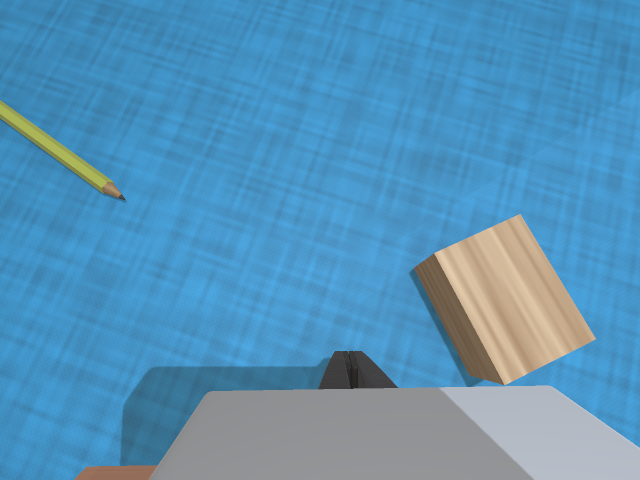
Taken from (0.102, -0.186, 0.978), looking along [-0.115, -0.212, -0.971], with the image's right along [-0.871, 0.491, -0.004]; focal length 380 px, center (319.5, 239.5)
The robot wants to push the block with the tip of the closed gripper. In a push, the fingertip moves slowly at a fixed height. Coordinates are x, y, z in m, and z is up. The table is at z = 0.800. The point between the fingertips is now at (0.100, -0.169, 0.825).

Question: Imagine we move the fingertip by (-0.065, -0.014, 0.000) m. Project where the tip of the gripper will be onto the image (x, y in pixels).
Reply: (468, 257)

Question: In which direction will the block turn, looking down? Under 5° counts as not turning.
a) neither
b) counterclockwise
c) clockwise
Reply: c

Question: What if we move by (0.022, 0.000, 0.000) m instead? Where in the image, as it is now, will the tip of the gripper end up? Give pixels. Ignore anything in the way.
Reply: (296, 401)
